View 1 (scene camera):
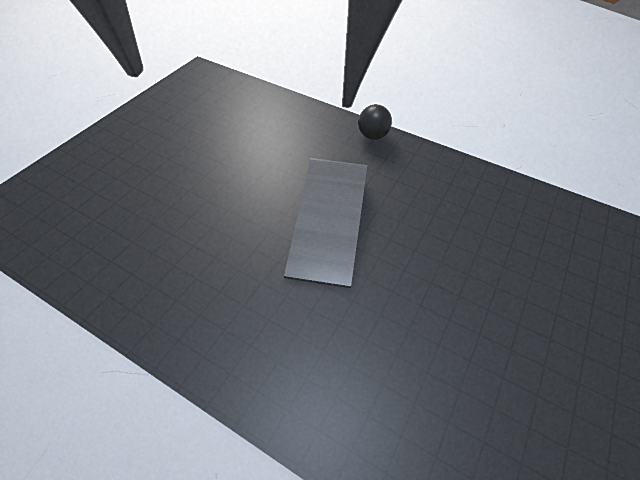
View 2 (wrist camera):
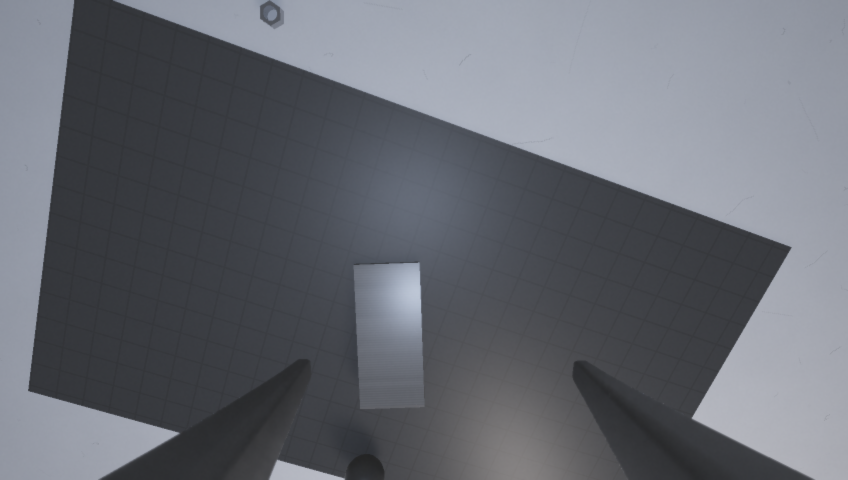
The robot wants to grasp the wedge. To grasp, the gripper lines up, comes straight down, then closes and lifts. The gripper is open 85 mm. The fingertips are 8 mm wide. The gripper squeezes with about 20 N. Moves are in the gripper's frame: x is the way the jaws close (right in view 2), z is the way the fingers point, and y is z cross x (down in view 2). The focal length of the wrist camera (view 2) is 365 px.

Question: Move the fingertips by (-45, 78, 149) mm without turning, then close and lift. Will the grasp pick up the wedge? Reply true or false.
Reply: true
